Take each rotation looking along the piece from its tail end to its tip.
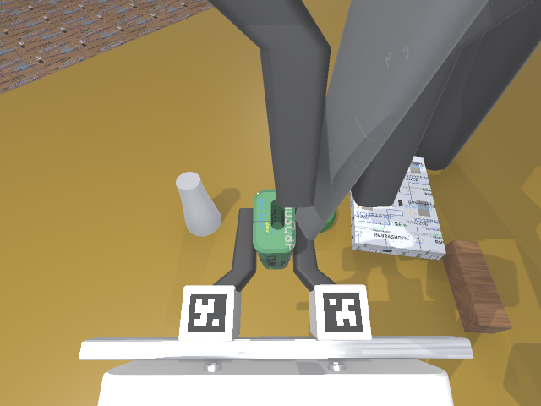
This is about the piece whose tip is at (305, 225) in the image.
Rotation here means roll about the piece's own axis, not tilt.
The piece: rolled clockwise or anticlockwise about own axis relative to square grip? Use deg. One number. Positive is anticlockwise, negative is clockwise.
28

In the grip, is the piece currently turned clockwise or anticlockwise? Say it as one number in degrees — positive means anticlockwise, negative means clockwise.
28
